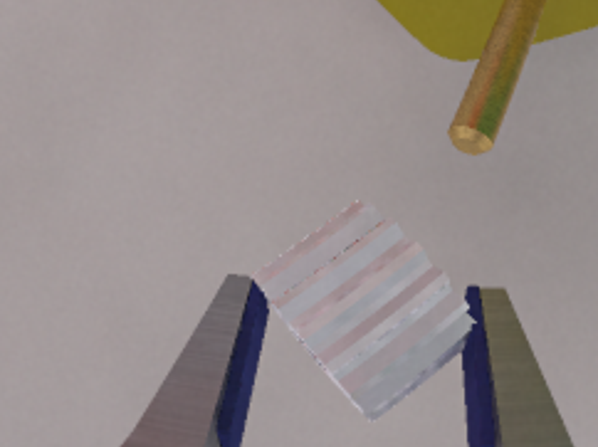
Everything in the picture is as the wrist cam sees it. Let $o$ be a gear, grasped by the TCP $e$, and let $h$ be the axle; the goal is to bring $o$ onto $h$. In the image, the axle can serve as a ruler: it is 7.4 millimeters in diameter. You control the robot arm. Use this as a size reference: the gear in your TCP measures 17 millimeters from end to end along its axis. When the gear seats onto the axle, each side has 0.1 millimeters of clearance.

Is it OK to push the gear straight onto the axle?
Not yet. Swing the gear's tail end 25° to the right, pivoting on its leading end. Move the gear 2.4 mm further from the camera. Then slide it straight on.

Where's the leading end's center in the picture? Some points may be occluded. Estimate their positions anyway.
(413, 271)

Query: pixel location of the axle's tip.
(467, 146)

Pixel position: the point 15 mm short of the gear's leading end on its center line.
(324, 339)

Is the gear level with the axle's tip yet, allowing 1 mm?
no

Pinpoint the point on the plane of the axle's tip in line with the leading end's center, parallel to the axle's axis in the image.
(472, 141)

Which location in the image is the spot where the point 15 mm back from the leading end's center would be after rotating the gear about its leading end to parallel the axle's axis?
(364, 369)
